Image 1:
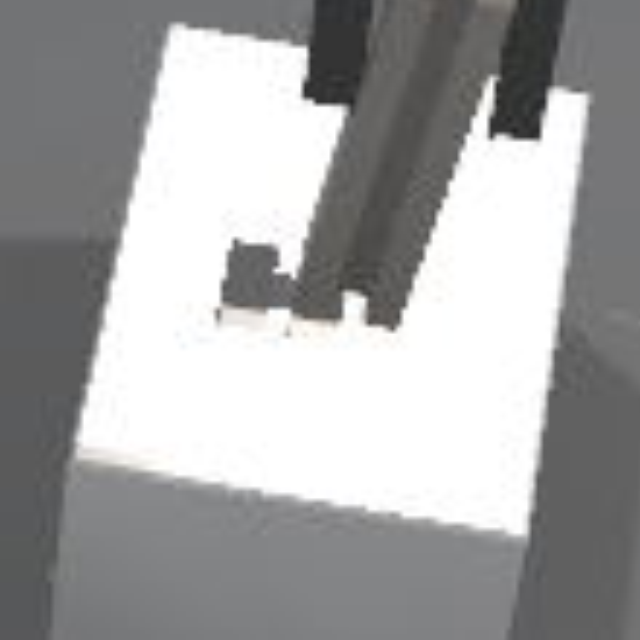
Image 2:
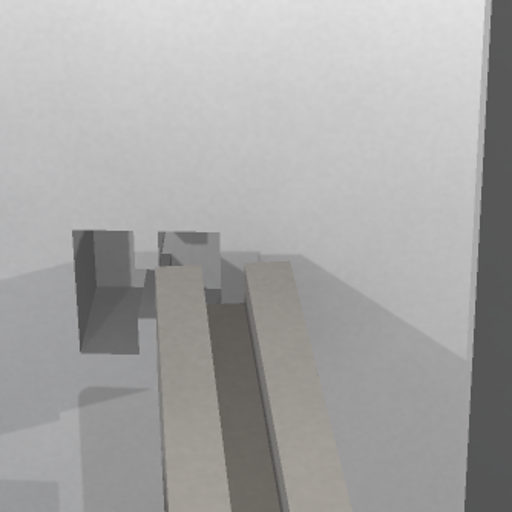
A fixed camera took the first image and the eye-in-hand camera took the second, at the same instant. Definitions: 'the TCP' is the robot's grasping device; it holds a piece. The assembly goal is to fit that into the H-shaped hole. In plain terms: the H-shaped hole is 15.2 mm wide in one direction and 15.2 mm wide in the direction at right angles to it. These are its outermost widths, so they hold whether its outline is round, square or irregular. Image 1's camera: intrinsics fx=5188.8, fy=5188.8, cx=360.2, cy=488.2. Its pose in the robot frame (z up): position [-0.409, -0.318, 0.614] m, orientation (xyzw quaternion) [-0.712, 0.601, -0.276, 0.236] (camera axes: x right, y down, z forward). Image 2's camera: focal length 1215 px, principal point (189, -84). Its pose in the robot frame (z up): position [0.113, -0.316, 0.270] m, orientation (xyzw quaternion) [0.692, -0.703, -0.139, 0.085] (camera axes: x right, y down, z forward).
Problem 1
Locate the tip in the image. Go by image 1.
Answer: (351, 280)
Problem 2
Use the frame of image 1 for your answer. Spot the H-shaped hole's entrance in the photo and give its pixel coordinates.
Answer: (283, 291)
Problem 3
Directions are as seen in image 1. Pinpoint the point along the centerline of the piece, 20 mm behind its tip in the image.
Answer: (391, 164)
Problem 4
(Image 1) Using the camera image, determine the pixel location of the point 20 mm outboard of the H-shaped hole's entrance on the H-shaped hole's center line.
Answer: (299, 174)
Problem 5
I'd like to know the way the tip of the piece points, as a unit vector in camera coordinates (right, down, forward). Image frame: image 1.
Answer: [-0.24, 0.66, 0.71]
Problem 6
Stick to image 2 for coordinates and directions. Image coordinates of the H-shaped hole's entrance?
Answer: (148, 294)
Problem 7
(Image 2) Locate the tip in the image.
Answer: (223, 322)
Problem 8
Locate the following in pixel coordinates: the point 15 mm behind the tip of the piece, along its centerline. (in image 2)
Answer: (237, 423)
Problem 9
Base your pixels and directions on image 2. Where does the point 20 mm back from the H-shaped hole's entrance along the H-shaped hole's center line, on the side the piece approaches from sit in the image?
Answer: (124, 430)
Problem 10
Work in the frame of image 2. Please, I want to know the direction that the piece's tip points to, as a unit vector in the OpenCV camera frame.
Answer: [-0.06, -0.28, 0.96]
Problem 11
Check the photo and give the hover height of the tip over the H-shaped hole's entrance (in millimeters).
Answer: 4
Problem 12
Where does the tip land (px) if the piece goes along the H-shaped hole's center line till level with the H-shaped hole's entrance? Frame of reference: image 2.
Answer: (224, 297)
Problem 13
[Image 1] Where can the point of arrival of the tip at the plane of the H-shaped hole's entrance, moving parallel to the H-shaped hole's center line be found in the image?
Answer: (347, 303)
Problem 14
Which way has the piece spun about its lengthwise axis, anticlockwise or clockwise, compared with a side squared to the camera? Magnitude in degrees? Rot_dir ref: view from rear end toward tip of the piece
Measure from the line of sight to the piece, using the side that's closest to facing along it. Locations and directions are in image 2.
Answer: 7° clockwise
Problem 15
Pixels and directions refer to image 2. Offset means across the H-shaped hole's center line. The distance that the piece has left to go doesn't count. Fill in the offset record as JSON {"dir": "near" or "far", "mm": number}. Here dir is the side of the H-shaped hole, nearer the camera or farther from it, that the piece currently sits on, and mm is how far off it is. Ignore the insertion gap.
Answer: {"dir": "near", "mm": 1}
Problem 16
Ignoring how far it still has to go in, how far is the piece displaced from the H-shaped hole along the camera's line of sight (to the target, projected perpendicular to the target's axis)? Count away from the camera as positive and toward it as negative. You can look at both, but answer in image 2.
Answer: -1 mm
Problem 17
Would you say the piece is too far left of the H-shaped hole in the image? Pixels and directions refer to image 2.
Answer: No
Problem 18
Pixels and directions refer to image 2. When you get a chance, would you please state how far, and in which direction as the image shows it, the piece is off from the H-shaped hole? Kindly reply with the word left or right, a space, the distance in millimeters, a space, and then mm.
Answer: right 8 mm
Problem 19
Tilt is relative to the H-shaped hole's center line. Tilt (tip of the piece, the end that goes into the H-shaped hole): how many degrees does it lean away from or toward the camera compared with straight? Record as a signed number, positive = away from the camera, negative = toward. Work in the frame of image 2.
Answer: 3°
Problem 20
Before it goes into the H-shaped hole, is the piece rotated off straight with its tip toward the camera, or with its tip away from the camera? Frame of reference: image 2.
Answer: It's rotated with its tip away from the camera.
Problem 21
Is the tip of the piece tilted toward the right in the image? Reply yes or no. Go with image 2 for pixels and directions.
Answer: no
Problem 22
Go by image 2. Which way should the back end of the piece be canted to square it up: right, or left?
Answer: It should be canted left.
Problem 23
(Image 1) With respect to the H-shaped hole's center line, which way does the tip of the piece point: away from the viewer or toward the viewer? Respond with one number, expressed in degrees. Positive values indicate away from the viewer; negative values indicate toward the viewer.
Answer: -1
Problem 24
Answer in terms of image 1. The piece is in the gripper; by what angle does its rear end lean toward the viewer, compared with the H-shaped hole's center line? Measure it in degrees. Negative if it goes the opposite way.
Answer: -1
